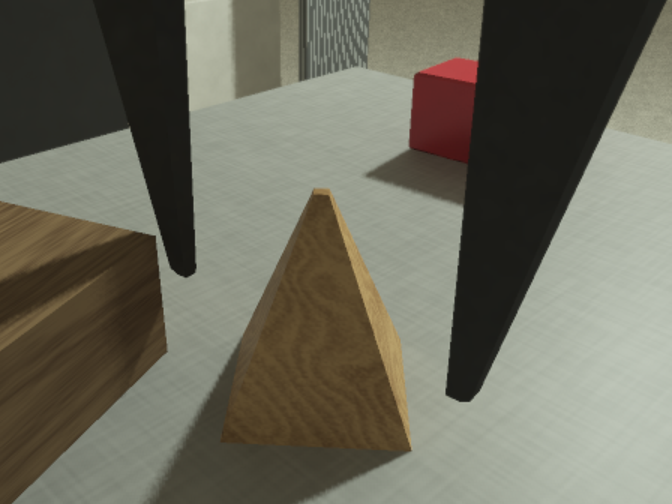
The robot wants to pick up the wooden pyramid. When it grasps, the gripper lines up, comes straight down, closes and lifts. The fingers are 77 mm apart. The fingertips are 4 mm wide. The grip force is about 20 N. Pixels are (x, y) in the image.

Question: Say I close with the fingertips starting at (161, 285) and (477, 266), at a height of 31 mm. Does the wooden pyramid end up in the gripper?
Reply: Yes.
